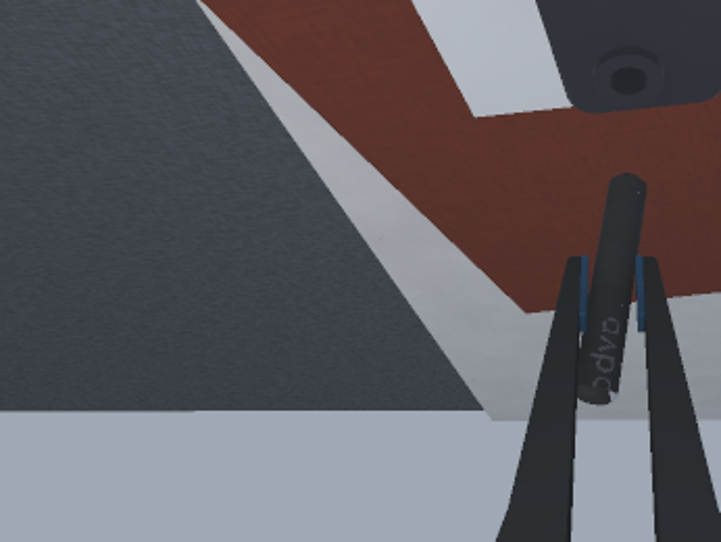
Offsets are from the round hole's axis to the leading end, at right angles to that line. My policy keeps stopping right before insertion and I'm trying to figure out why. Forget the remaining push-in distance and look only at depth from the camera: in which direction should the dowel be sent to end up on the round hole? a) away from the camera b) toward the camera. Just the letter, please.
b

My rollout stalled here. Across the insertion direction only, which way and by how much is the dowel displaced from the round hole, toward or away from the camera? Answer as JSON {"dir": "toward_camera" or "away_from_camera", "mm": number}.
{"dir": "away_from_camera", "mm": 6.4}

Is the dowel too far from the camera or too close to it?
Too far from the camera, by 6.4 mm.

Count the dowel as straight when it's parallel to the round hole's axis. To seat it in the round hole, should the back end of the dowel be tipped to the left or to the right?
right

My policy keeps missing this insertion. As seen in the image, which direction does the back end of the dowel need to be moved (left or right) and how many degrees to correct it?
Right, 9 degrees
